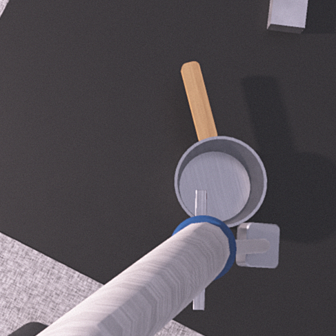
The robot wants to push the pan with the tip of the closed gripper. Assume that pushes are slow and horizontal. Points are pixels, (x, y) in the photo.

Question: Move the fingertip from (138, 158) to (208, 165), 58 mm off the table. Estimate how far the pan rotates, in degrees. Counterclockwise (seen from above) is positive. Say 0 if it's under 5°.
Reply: -8
